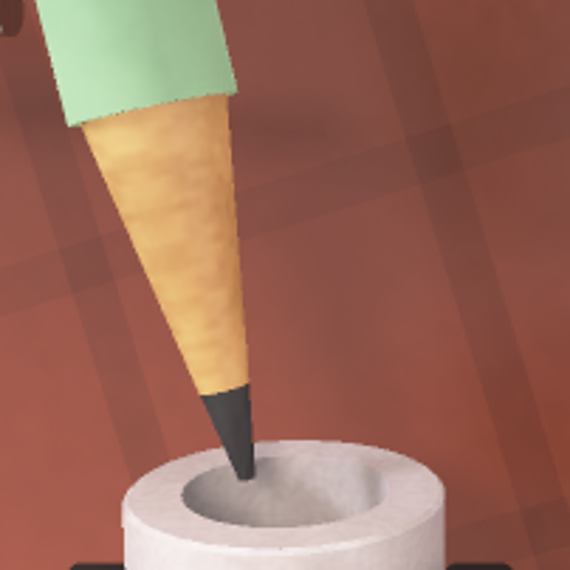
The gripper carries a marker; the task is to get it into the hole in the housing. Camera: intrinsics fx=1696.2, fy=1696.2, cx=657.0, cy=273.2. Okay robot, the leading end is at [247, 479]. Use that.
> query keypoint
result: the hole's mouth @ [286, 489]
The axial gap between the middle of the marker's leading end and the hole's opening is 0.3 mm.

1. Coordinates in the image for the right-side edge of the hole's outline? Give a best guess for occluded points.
[389, 485]
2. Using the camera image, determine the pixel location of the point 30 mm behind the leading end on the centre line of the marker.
[152, 103]
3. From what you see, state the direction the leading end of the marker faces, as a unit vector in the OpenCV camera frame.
[0.21, 0.97, 0.11]
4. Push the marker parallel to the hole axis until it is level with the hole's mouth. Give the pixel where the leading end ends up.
[247, 483]
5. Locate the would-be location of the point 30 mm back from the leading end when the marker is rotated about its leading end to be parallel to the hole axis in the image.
[240, 97]
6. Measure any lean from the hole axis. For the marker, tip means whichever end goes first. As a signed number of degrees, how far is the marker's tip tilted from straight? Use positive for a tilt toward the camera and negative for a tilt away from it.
+9.9°
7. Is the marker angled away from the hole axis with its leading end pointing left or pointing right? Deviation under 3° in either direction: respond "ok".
Right
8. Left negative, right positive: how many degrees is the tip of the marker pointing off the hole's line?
12.7°
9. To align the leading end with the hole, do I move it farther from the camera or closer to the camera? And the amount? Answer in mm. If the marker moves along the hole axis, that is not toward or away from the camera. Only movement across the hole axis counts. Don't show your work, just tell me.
Closer, 1.9 mm
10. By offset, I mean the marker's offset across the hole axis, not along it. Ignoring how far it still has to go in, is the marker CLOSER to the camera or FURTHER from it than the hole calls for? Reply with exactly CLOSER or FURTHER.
FURTHER
